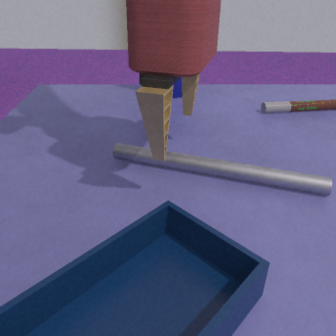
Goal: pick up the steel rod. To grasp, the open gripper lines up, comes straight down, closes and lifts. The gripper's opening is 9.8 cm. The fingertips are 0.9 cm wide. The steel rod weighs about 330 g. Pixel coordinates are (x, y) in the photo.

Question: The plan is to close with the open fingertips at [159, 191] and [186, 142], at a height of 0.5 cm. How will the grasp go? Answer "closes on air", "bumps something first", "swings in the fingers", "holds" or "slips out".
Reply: holds
